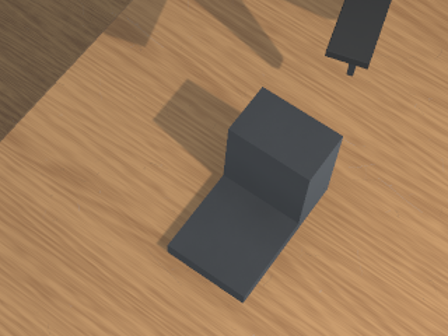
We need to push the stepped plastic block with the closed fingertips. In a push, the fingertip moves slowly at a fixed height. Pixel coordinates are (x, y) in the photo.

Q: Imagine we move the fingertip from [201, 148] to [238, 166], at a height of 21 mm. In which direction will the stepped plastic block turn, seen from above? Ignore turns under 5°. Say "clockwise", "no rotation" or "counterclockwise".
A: no rotation
